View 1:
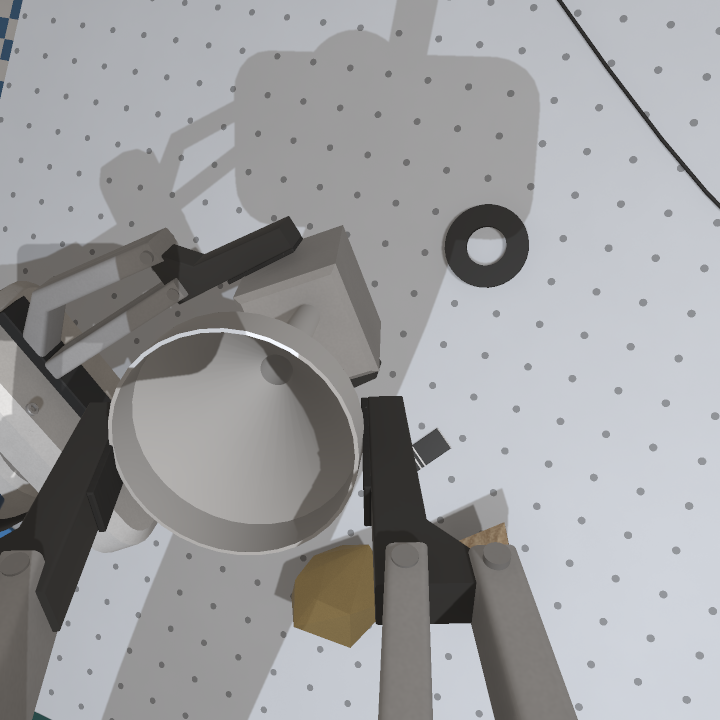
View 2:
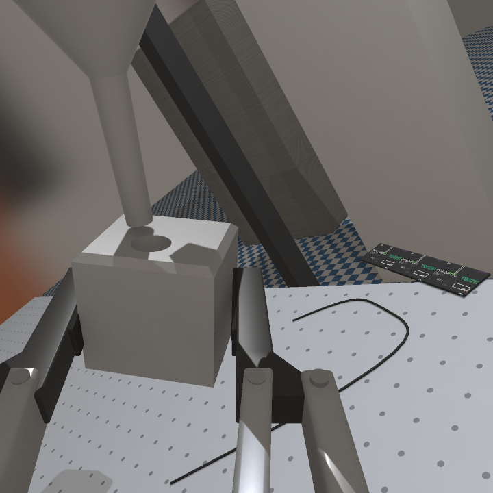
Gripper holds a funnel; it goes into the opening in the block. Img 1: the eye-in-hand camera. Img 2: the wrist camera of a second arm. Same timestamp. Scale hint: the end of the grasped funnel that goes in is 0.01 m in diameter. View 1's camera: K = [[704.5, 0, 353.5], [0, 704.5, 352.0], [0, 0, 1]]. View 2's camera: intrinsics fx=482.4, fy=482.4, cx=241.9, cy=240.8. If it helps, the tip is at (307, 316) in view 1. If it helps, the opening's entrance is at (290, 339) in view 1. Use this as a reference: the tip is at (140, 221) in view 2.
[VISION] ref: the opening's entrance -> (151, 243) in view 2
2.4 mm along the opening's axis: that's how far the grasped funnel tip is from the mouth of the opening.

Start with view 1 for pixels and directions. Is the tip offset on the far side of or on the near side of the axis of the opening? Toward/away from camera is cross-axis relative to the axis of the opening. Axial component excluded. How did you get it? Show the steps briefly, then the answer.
View 1: tip at (307, 316), opening at (290, 339)
View 2: tip at (140, 221), opening at (151, 243)
Let g be the gap along the axis, d the offset away from view 1's camera, and s the offset to the right in view 1
s ≈ 3.3 mm
In view 1 it looks -8.1 mm out along the axis: 0.48 g + 0.88 d - 0.01 s = -8.1
In view 2 it looks 6.6 mm out along the axis: 0.91 g - 0.35 d + 0.23 s = 6.6
Solving: g = 2.4 mm, d = -10.5 mm
So: Near side
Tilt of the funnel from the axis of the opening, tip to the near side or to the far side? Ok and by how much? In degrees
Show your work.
Tip at (307, 316)
50 mm back along its center line: (269, 382)
If it were straight, that would be at (285, 405)
The difference has a component of 17.2 px to the near side
At about 3.43 px/mm, that's 17.2 / 3.43 = 5.0 mm
Its back end leans asin(5.0 / 50) = 6° that way, so its tip points to the far side
So: 6° to the far side
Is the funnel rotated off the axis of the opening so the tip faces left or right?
Right
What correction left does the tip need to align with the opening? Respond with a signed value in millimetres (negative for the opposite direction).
+3.3
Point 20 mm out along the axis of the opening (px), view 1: (281, 371)
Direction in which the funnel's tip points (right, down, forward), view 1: [0.12, -0.37, 0.92]
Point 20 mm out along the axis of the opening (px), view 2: (147, 175)
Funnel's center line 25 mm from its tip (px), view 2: (122, 139)
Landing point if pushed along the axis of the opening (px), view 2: (140, 229)
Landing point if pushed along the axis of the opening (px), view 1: (307, 313)
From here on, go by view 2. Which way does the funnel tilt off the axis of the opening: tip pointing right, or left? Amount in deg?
8° right
